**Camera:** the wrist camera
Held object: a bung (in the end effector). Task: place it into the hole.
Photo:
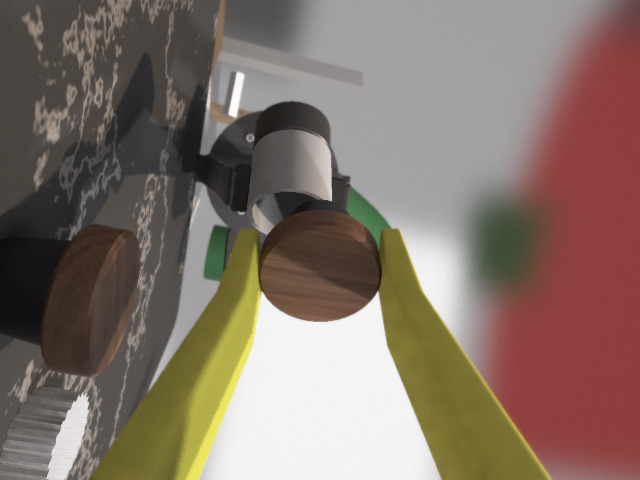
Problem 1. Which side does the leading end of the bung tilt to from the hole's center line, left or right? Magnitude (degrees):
Right, 1°
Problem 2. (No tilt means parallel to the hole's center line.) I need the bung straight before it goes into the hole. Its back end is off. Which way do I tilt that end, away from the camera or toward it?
Away from the camera.
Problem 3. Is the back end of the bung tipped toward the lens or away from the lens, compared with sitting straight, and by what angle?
Toward the lens, 23°
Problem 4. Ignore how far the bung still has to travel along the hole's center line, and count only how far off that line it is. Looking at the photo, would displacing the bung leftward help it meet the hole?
Yes
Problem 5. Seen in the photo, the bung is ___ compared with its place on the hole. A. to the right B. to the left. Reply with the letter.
A
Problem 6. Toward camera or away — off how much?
2.0 mm toward the camera.
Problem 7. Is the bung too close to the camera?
Yes.
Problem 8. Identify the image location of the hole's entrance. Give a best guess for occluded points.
(289, 215)
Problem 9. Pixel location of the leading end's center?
(319, 228)
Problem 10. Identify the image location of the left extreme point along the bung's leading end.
(286, 227)
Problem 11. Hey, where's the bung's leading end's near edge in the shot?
(321, 199)
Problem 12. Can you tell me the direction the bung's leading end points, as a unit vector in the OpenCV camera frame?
[0.00, -0.57, 0.82]
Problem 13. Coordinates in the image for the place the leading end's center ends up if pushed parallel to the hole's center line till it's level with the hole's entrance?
(319, 212)
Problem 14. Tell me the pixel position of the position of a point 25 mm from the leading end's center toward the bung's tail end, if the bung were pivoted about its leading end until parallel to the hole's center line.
(320, 295)
